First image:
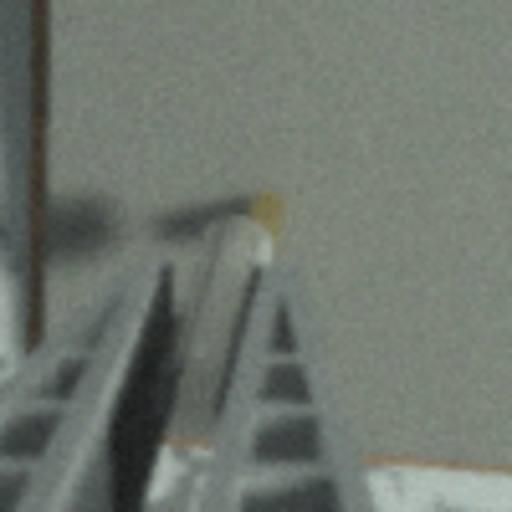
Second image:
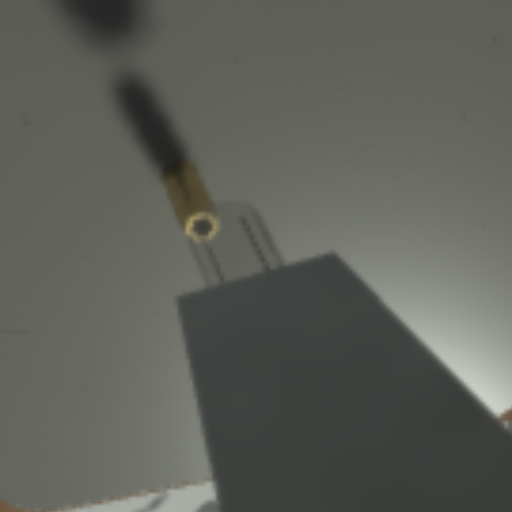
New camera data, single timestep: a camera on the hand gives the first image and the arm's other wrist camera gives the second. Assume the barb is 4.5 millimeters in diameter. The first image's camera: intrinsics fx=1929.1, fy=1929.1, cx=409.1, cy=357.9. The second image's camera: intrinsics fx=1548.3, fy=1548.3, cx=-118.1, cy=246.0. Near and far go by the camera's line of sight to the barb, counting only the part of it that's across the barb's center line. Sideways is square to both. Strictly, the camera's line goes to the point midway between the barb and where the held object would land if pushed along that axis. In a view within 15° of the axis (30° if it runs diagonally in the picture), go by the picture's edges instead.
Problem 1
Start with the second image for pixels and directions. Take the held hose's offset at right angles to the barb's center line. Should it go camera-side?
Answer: No.
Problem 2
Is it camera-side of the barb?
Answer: Yes.
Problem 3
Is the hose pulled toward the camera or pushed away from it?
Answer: pulled
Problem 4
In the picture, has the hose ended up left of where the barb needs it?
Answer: No
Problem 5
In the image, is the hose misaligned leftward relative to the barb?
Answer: No
